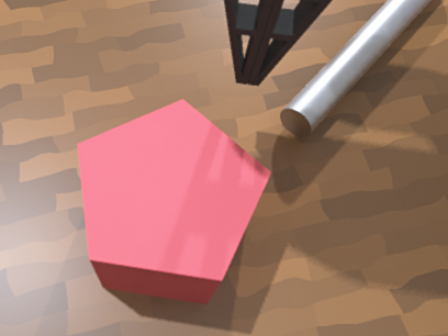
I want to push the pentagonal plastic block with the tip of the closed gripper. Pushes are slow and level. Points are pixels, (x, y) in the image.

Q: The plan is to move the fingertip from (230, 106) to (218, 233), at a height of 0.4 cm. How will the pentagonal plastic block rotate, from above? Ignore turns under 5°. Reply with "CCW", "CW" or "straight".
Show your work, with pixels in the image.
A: In the image, it goes mostly down.
The center of mass is at (166, 209). Projected to the push's height, it's at (165, 224).
The push's line passes right of the center of mass.
Pushing down, right of the center of mass, turns it clockwise.
Answer: CW
